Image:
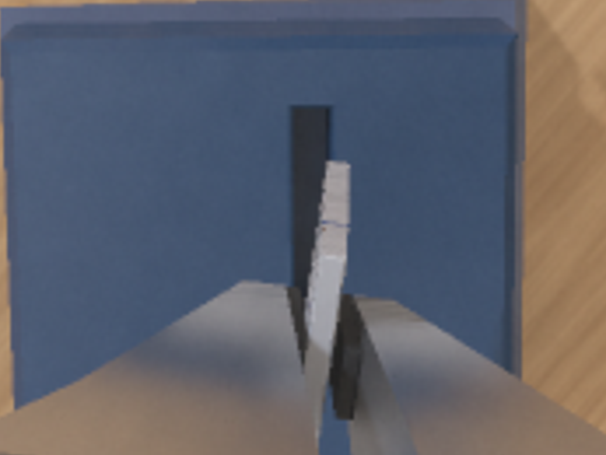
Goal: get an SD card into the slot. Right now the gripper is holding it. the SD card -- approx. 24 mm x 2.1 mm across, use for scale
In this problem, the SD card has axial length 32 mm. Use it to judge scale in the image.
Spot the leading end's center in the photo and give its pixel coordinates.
(320, 280)
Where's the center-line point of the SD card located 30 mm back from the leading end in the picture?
(312, 392)
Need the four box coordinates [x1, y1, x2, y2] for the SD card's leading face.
[293, 160, 349, 396]
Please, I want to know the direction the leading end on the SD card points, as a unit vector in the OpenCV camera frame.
[0.07, -0.19, 0.98]
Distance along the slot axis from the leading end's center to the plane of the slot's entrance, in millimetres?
Can't tell exactly when looking along the axis: about 7 to 27 mm. A side view would settle it.
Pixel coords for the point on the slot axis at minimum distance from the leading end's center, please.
(321, 277)
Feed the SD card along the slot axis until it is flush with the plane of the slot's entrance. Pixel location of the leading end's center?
(312, 228)
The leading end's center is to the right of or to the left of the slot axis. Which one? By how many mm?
0 mm
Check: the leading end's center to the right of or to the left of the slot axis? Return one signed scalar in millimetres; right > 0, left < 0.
0
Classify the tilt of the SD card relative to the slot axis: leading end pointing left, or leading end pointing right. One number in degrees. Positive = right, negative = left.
4
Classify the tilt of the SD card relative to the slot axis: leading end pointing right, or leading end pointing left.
right
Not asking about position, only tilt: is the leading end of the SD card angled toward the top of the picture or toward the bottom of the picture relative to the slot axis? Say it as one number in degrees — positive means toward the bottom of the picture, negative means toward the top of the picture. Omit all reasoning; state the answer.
-1
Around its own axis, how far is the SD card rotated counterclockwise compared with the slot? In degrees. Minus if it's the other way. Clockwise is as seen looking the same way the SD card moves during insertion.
-9
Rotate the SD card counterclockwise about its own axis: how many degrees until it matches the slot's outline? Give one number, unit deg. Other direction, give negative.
9
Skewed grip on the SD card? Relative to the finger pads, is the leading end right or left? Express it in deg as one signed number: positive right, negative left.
4
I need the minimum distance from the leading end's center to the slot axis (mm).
0 mm
